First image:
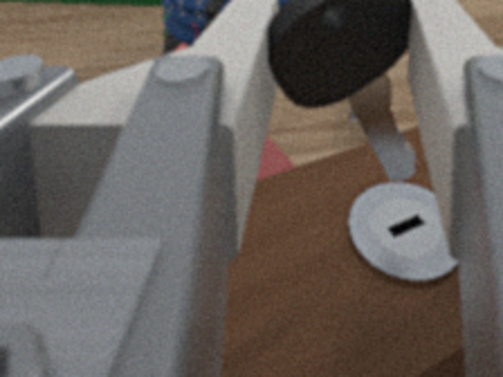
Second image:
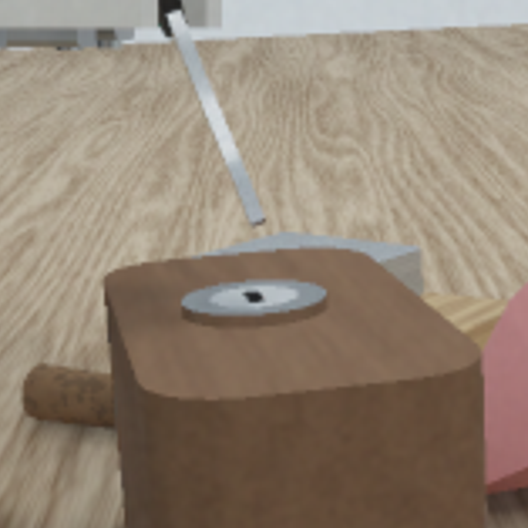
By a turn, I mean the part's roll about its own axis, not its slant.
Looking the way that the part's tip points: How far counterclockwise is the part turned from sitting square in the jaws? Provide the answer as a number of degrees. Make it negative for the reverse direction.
+28
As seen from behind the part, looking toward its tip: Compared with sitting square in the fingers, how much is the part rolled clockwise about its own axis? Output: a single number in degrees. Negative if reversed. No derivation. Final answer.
-28
